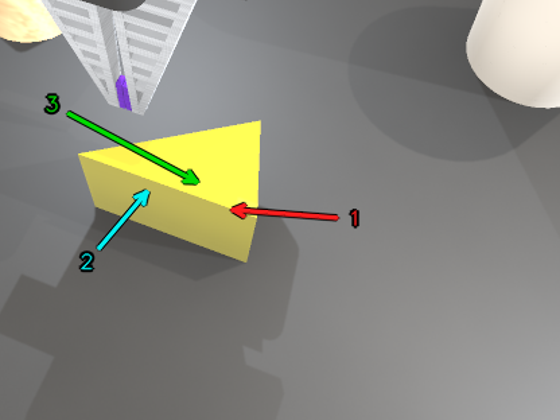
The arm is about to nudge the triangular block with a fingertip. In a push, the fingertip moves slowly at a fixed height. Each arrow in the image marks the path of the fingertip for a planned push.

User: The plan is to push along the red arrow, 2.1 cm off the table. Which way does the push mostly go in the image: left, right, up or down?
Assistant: left

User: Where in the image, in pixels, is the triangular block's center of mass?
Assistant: (197, 190)

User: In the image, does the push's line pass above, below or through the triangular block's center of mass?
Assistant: Below it

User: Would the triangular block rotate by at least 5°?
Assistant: Yes
